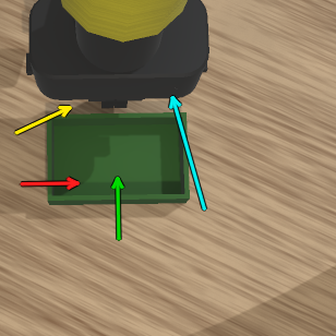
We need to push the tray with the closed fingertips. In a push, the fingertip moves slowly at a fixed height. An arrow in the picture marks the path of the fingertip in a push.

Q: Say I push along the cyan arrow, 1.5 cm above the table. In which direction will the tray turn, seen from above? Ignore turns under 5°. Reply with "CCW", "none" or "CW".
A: CCW
